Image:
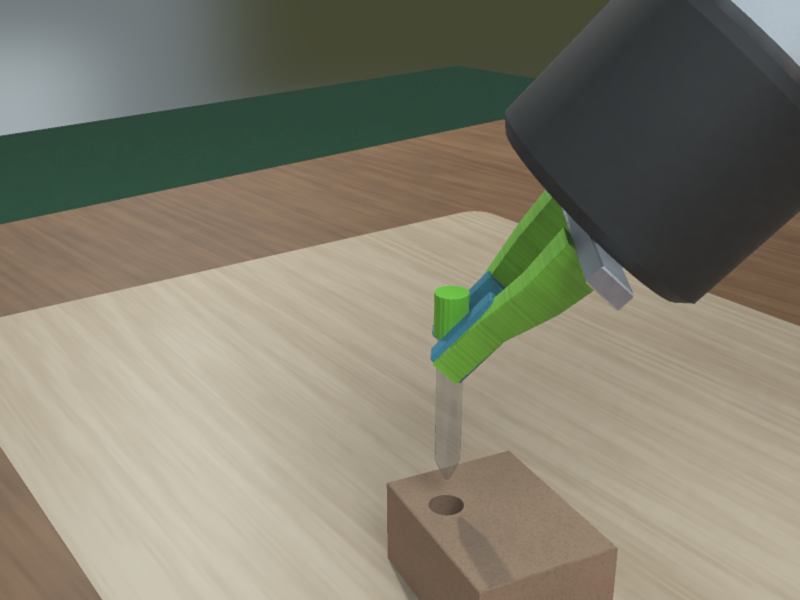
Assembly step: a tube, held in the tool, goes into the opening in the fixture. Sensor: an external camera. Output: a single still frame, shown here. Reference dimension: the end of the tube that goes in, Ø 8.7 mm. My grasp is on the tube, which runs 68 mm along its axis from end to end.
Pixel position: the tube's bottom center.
(446, 477)
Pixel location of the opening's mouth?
(446, 504)
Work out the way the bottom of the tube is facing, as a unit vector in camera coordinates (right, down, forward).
[0.00, 0.91, 0.41]
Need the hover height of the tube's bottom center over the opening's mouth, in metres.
0.0081
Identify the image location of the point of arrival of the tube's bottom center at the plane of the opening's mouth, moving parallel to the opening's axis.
(446, 498)
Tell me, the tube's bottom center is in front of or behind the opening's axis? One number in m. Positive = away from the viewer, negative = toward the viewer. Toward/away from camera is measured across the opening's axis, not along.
0.0040
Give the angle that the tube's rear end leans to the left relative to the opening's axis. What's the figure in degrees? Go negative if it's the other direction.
-1
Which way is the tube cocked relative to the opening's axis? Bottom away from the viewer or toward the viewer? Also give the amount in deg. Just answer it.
2° away
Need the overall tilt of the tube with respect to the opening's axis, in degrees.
2
